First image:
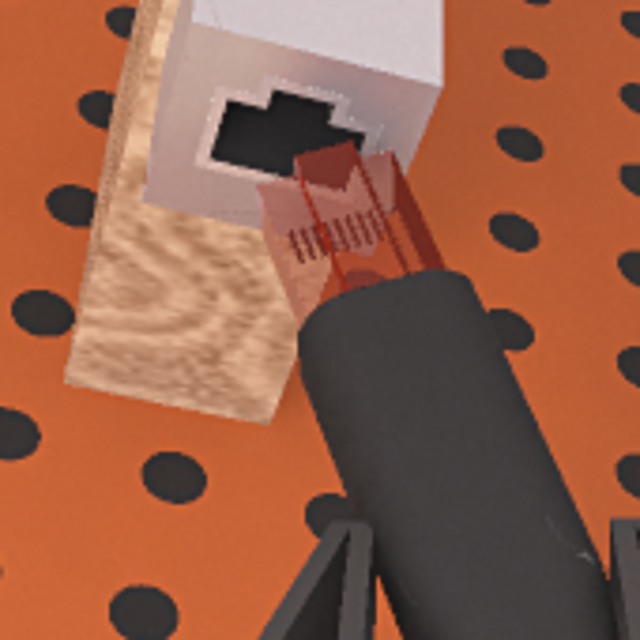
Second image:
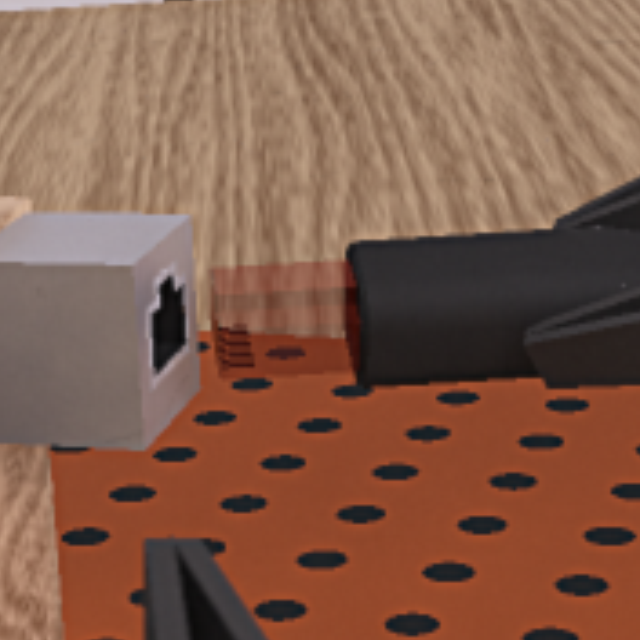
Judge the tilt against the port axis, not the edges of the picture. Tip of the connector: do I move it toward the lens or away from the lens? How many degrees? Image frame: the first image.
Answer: Away from the lens, 6°

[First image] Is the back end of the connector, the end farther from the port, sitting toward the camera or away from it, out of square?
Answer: Away from it

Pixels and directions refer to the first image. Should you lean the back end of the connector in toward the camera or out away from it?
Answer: toward

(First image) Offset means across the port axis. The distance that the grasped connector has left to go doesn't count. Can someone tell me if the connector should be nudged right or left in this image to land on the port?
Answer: It should be nudged left.

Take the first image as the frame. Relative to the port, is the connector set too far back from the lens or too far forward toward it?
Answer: Too far back from the lens, 1.0 mm.

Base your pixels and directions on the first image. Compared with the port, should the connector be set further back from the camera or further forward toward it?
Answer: Further forward

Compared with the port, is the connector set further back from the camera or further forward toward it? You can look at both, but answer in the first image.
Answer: Further back

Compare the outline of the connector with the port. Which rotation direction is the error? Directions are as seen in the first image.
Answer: Counterclockwise

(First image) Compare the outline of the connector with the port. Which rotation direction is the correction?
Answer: Clockwise

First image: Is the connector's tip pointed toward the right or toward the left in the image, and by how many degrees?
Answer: Toward the left, 21°
